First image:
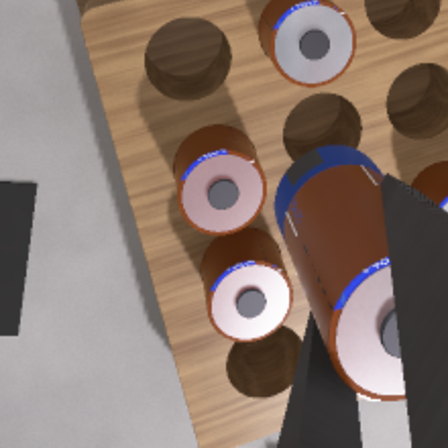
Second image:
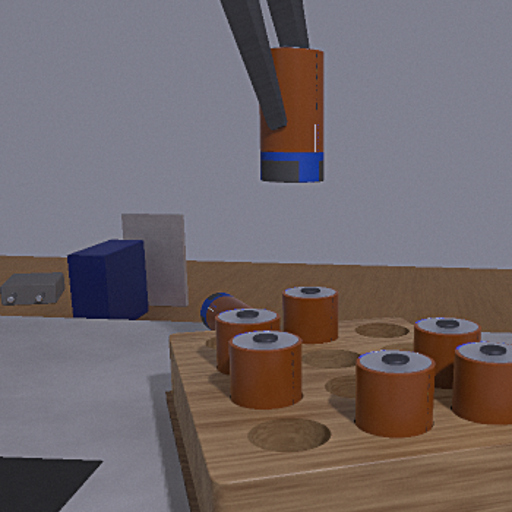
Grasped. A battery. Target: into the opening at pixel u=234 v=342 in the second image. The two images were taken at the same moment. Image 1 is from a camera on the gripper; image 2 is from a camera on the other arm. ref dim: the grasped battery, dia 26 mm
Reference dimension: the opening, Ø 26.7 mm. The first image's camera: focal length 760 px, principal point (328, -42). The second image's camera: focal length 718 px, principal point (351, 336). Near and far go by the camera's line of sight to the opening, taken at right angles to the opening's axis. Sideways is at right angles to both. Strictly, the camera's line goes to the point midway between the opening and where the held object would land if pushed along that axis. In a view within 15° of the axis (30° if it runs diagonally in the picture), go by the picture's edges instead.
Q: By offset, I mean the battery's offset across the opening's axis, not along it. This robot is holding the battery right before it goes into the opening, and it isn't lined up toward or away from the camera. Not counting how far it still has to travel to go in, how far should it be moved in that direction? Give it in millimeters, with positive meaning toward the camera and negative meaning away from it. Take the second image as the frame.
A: -16.2 mm
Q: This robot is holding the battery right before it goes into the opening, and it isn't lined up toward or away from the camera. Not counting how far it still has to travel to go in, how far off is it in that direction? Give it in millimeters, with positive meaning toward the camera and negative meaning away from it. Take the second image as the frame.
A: +16.2 mm
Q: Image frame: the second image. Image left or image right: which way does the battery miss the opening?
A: Image right
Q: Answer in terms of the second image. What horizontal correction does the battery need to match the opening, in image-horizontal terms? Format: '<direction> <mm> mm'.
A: left 26.4 mm
